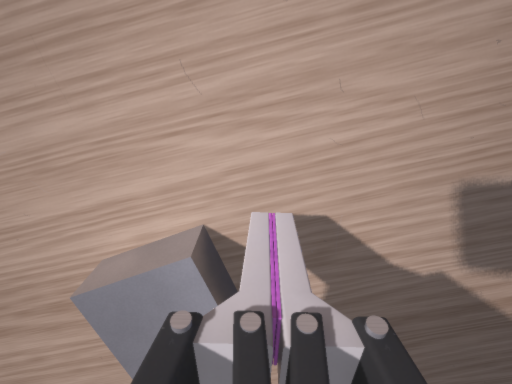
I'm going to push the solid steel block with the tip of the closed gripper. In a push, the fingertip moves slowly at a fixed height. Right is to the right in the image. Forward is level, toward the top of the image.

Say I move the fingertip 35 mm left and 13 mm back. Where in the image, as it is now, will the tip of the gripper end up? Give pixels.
[179, 264]

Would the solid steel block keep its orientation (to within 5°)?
No

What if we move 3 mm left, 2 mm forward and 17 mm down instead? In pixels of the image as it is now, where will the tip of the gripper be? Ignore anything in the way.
[262, 210]
